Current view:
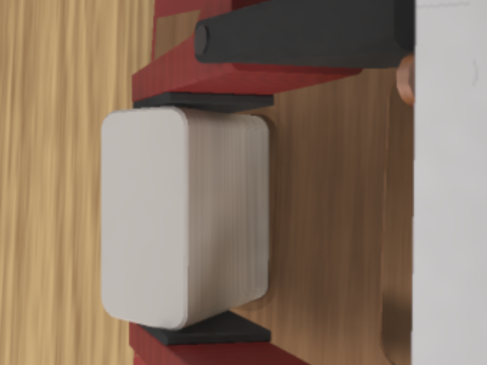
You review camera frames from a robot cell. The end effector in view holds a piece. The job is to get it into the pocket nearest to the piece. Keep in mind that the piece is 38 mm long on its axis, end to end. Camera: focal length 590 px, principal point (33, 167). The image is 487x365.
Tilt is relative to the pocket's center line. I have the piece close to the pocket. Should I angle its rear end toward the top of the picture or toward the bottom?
Top

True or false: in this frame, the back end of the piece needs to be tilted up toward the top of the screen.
True

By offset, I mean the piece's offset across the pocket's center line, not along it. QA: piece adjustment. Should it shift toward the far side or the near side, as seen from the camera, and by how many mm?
Far side, 2 mm

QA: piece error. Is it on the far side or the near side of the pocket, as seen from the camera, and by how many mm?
Near side, 2 mm
